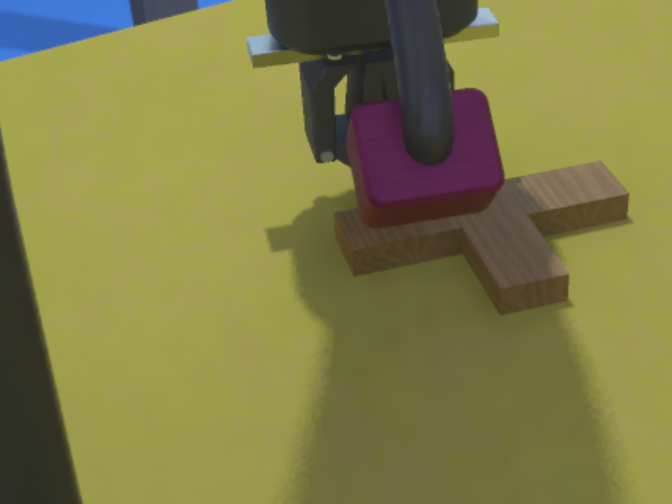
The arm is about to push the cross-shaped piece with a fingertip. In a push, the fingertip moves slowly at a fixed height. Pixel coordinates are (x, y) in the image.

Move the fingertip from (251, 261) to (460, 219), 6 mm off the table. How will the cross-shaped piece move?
It slides along with almost no turn.
